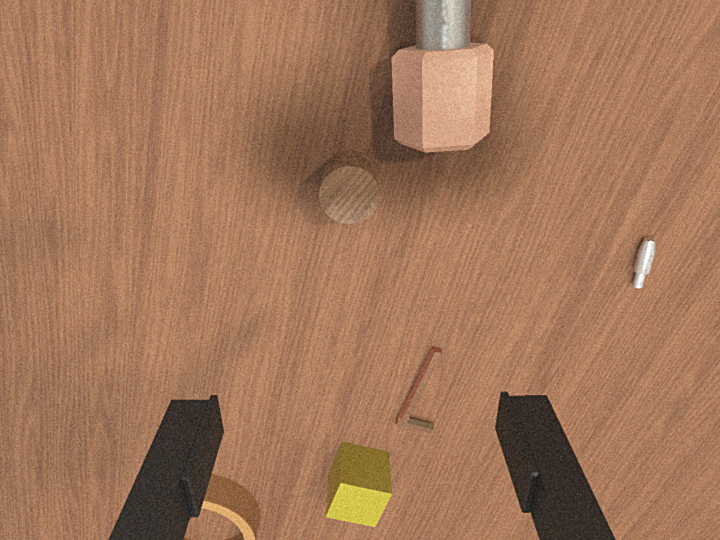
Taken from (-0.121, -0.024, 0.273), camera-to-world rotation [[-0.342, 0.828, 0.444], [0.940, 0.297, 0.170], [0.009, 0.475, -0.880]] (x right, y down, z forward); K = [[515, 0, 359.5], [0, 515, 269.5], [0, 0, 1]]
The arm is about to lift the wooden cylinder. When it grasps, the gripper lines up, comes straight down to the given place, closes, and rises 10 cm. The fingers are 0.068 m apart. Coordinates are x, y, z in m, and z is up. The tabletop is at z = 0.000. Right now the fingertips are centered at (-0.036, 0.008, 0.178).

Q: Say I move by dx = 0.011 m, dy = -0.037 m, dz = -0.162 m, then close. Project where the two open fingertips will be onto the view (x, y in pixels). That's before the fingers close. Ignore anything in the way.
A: (217, 187) and (348, 185)

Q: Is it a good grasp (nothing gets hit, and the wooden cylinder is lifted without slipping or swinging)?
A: No

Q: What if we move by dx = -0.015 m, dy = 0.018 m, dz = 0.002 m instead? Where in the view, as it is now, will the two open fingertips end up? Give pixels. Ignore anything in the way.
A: (307, 394) and (594, 390)

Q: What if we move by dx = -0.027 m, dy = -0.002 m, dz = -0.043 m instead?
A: (268, 242) and (498, 239)

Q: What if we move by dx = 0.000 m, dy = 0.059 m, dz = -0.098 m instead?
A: (407, 284) and (564, 282)

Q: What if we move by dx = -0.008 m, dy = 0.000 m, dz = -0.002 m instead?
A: (230, 384) and (509, 380)

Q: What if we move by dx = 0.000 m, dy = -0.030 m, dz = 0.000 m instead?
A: (97, 381) and (384, 377)

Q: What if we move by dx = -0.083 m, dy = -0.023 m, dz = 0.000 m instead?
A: (194, 30) and (599, 26)

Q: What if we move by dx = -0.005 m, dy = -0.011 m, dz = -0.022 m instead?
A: (202, 331) and (448, 328)
